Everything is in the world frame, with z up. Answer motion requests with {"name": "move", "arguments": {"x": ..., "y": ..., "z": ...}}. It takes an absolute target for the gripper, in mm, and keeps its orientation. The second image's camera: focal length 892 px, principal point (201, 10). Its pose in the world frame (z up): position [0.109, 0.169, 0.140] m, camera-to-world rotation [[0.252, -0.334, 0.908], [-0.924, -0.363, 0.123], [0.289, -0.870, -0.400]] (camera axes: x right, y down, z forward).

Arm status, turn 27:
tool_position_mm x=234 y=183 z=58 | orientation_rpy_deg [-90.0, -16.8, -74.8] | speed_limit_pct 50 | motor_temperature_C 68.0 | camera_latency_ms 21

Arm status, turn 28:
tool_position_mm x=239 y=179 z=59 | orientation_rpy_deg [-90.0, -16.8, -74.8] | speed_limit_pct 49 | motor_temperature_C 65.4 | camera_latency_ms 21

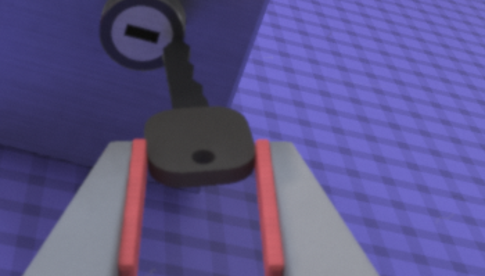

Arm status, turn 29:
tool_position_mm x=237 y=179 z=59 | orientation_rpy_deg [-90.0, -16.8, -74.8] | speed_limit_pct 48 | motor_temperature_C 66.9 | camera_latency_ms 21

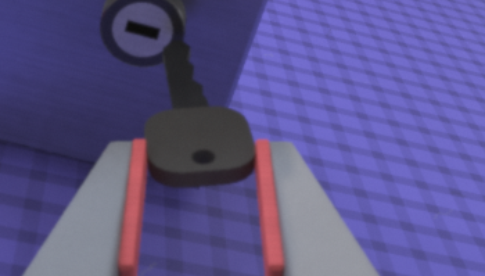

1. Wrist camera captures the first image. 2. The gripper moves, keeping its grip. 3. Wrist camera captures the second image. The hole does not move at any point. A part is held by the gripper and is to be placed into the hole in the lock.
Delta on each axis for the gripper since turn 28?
x=-2 y=0 z=0
